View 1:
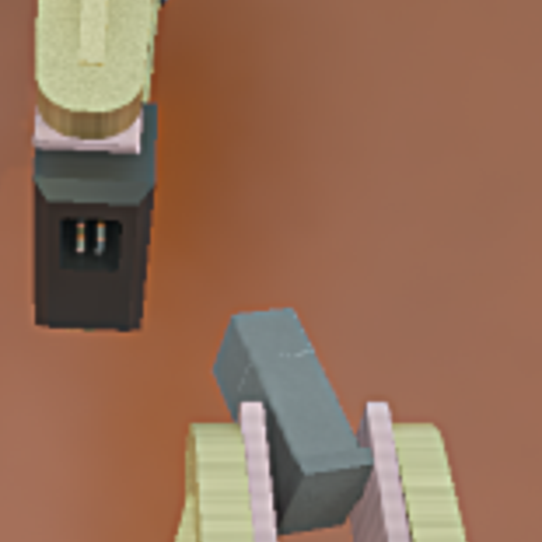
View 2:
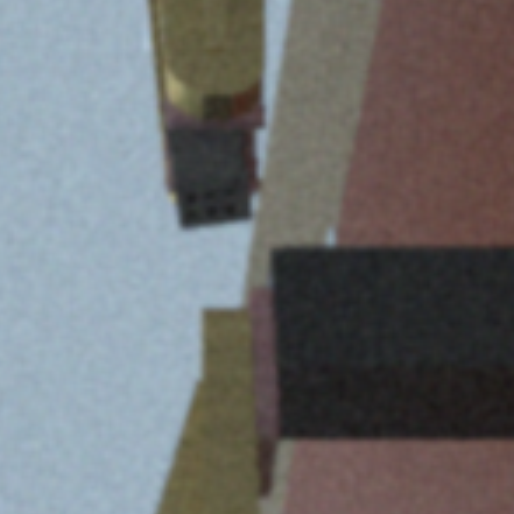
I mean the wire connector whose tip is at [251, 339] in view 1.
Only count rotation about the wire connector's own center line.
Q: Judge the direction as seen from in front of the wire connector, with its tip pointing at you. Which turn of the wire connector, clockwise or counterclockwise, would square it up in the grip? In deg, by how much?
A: Clockwise, 8°
